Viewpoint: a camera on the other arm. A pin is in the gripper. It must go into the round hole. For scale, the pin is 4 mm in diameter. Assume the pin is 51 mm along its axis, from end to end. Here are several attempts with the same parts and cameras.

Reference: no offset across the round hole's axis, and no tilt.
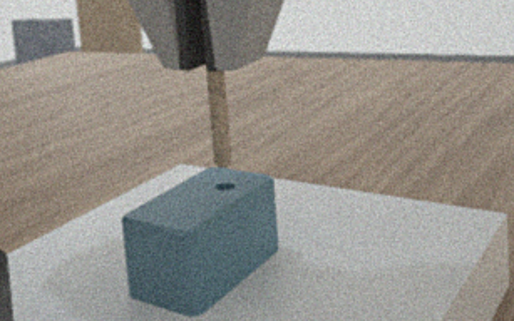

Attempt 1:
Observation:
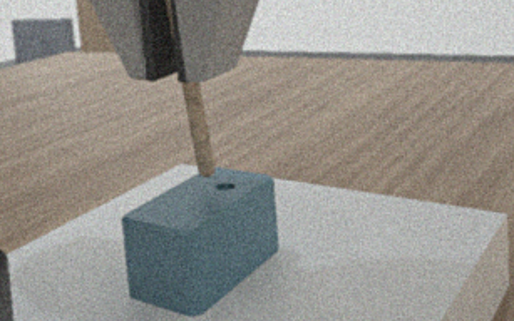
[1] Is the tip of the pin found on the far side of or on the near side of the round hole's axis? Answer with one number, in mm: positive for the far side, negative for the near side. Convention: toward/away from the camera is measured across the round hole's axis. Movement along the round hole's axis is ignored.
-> 1
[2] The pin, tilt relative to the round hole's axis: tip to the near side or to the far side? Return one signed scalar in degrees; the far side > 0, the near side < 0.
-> -3
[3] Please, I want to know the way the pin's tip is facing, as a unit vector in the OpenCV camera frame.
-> [0.19, 0.98, 0.08]

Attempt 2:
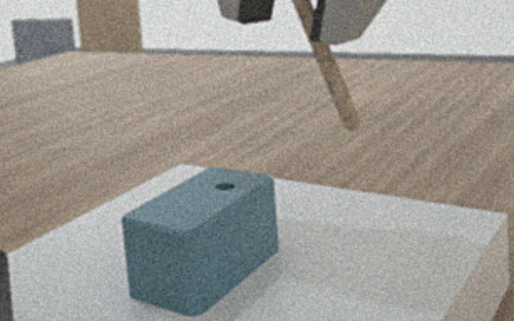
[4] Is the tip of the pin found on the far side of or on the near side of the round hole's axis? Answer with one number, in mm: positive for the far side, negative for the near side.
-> 10
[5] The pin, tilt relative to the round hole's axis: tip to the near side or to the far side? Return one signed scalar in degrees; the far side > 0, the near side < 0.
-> -2
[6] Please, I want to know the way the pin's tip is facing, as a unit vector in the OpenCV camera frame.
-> [0.39, 0.92, 0.05]

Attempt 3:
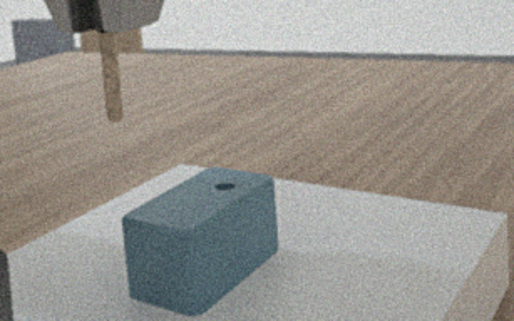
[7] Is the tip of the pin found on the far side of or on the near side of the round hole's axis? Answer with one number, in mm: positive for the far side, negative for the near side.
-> 14
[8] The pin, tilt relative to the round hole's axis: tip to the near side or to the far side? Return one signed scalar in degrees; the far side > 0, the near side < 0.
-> 5
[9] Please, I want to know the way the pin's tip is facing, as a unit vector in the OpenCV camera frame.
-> [0.07, 0.97, 0.23]

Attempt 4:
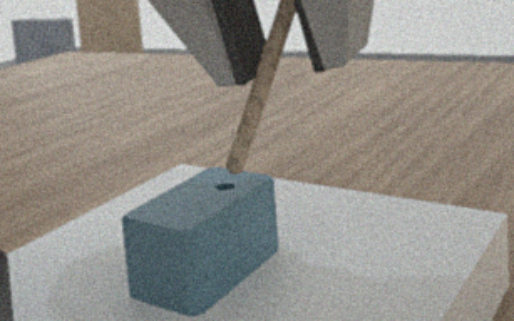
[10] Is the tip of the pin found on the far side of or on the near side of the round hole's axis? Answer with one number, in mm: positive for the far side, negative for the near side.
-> -2
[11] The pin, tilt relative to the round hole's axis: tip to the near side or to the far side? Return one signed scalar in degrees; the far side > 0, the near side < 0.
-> 1
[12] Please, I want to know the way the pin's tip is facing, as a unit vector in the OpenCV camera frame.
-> [-0.28, 0.94, 0.17]

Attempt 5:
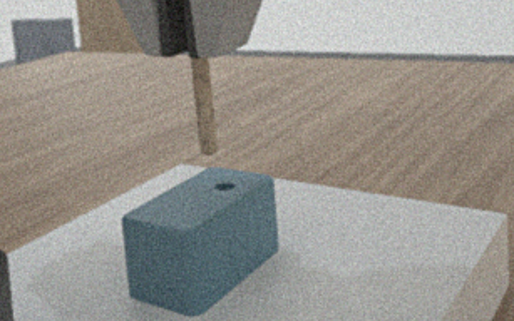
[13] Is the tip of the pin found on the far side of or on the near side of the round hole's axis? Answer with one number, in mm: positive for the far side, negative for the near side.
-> 0
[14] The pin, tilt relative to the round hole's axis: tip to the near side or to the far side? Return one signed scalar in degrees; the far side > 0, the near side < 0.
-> -1
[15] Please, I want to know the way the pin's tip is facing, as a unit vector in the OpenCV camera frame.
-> [0.11, 0.99, 0.12]
